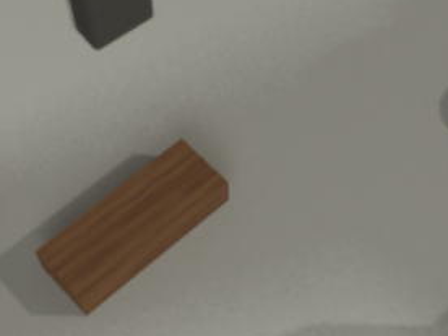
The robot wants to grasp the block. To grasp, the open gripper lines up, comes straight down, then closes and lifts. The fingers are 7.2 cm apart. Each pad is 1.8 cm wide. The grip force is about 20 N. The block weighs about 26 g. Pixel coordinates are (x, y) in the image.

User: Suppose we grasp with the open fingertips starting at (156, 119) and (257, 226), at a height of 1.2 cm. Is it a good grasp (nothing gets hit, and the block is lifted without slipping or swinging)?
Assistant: Yes
